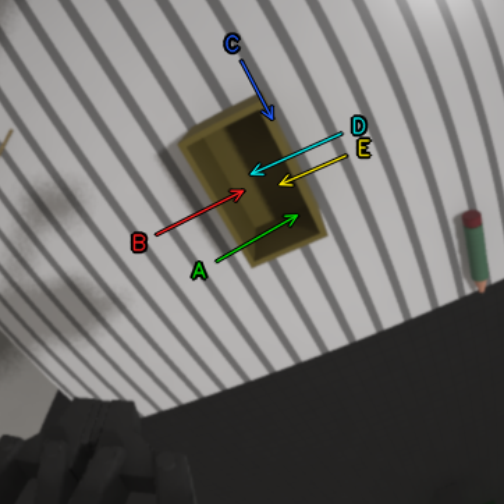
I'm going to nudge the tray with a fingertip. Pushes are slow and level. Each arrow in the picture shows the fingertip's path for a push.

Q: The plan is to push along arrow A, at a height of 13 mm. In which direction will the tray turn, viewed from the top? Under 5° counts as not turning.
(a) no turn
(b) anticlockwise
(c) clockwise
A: b
